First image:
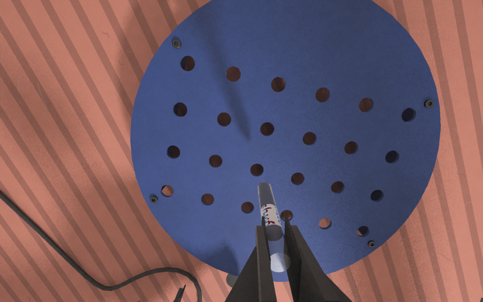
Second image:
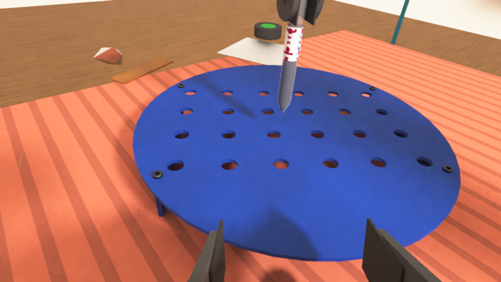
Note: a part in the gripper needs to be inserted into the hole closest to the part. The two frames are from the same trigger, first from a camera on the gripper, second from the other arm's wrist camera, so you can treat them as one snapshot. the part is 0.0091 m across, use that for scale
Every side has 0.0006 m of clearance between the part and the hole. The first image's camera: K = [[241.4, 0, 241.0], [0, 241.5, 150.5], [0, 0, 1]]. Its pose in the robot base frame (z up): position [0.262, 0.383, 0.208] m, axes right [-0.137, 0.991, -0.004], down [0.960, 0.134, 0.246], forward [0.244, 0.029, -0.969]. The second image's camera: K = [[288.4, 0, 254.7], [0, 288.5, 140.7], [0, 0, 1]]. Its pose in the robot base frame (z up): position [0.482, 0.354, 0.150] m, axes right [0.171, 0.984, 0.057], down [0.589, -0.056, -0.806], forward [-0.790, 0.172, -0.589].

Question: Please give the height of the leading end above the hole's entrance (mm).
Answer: 19.6 mm
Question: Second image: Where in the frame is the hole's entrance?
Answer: [273, 134]
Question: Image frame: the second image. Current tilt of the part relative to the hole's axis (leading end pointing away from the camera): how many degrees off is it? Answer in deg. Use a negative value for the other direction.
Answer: 2
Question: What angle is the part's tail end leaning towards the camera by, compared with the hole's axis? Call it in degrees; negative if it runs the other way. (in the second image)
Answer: 2
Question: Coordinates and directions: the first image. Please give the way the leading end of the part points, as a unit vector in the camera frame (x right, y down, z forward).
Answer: [0.01, -0.29, 0.96]
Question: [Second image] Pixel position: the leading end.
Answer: [282, 111]
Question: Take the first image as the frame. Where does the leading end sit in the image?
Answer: [263, 182]
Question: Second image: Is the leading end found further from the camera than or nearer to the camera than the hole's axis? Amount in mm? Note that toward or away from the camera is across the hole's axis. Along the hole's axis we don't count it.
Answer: Nearer, 0.9 mm
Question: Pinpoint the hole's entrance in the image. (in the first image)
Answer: [256, 170]
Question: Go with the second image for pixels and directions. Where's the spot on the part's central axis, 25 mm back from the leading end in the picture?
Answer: [287, 77]
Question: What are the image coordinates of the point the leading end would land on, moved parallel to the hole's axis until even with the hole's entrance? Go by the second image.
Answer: [279, 135]
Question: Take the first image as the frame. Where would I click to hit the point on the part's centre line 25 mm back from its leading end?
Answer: [266, 200]
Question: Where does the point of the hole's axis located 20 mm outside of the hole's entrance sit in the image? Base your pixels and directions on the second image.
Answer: [276, 109]
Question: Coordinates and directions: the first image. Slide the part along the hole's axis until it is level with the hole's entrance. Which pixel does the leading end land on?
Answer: [261, 173]
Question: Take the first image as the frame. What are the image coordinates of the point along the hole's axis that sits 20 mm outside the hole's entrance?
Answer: [258, 179]
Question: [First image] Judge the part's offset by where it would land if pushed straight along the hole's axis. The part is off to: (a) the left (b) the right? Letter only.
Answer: b
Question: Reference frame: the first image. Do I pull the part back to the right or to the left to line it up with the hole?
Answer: left
